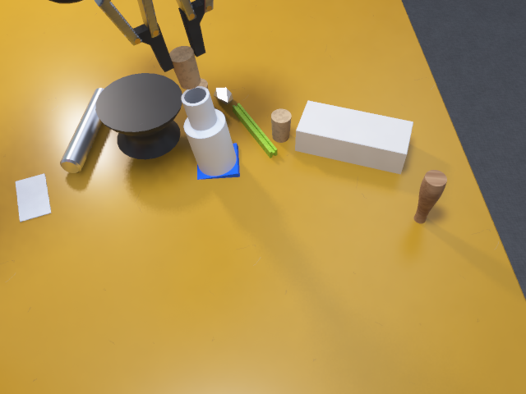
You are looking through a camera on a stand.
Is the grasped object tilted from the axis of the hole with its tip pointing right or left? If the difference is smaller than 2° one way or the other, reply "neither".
neither
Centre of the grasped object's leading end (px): (190, 82)
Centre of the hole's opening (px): (195, 95)
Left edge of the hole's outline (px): (184, 99)
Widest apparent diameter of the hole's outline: 23 px
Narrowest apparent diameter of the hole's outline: 15 px
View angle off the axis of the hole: 51°
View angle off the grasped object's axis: 51°
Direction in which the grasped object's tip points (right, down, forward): [0.15, 0.59, 0.80]
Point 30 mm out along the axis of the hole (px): (186, 68)
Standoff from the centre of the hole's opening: 15.2 mm
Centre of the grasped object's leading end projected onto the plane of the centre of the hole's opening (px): (195, 95)
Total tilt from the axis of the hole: 1°
